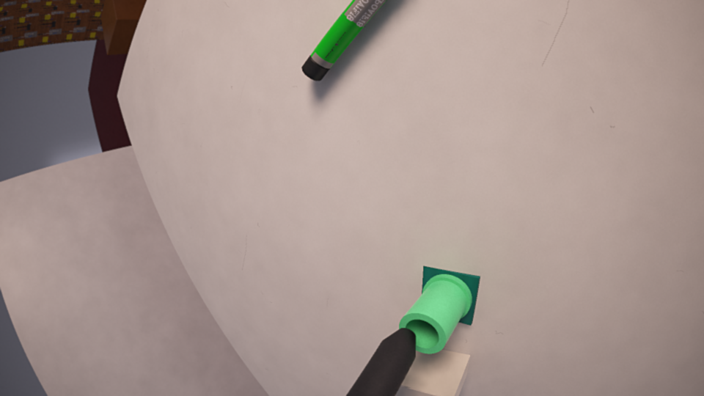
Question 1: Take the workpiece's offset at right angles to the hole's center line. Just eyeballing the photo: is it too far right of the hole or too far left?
It's too far left.

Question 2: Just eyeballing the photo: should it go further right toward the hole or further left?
It should go further right.

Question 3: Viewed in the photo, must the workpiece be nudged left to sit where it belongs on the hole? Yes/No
No

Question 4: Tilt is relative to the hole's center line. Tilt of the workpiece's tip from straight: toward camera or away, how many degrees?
Toward, 8°

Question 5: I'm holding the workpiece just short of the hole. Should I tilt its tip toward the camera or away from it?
Away from the camera.

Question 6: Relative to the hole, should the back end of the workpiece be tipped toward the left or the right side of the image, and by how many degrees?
Toward the left side, 8 degrees
